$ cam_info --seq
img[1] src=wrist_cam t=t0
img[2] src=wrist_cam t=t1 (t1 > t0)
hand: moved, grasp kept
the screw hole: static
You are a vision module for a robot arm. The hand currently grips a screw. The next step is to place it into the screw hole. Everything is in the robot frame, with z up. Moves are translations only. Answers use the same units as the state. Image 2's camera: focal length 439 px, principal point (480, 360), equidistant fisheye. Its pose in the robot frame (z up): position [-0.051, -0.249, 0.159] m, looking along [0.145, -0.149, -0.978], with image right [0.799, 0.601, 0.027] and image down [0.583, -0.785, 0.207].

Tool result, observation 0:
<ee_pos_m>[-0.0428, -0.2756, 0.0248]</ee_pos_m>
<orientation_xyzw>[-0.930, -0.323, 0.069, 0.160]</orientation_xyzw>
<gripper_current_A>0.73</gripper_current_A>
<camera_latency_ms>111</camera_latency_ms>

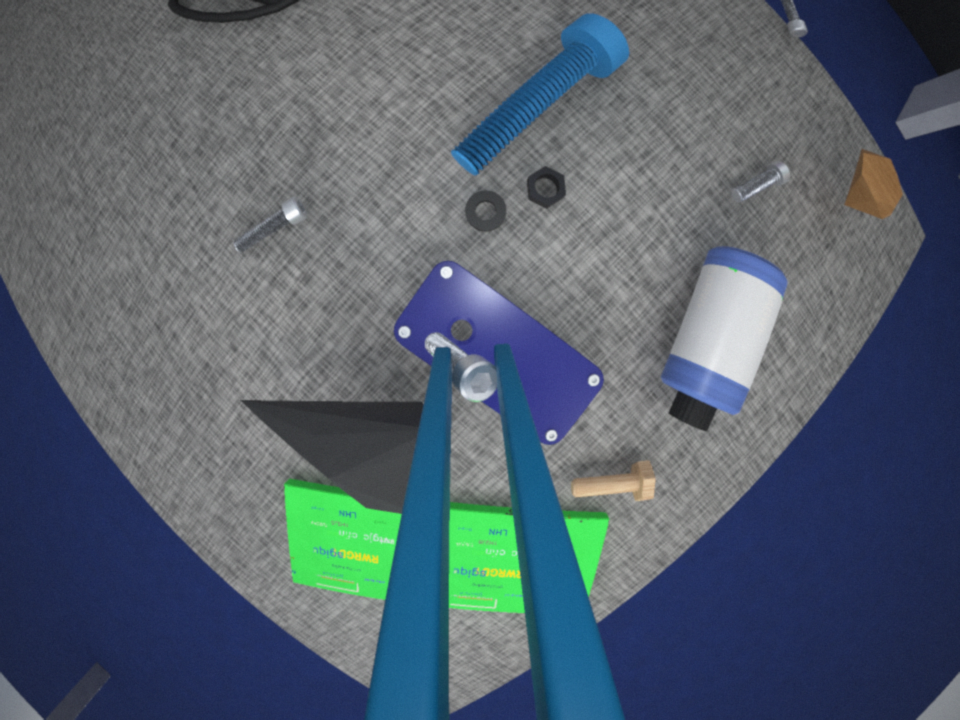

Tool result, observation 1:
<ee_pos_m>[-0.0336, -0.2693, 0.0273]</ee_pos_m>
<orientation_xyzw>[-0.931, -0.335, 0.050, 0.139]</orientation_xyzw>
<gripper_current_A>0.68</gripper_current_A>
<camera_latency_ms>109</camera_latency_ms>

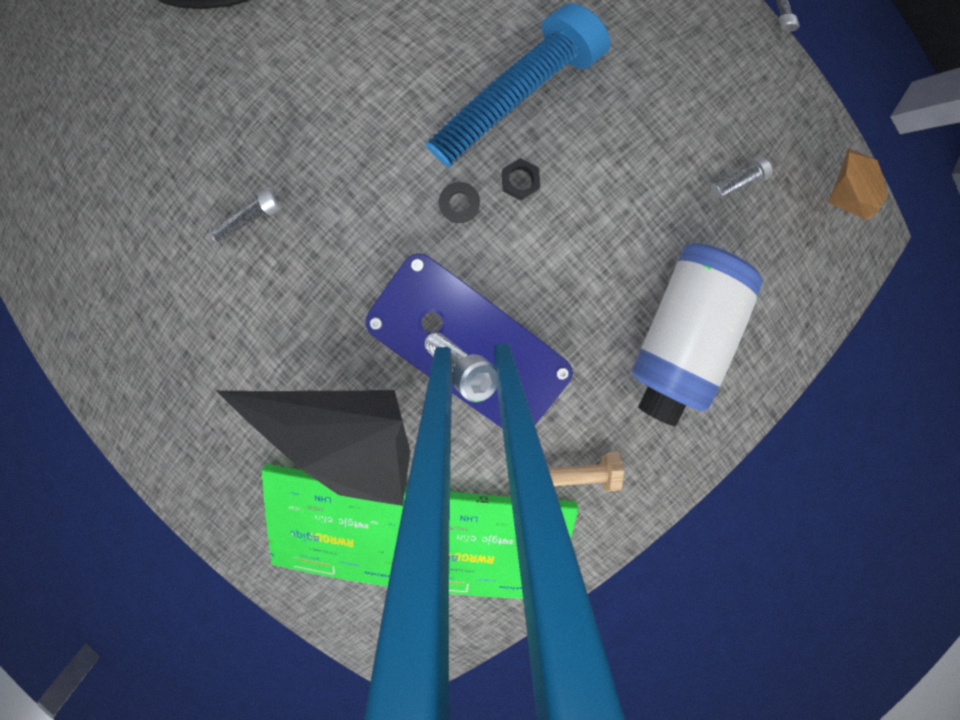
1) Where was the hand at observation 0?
[-0.0428, -0.2756, 0.0248]
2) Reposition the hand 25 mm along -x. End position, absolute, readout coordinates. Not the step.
[-0.0586, -0.2693, 0.0273]
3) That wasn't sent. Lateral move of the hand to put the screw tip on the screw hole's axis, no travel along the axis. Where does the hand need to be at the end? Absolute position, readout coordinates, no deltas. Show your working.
Now at [-0.0336, -0.2693, 0.0273]
Move by [-0.0049, 0.0016, 0.0000]
x: -0.0336 - 0.0049 = -0.0385
y: -0.2693 + 0.0016 = -0.2677
z: 0.0273 + 0.0000 = 0.0273
Answer: [-0.0385, -0.2677, 0.0273]
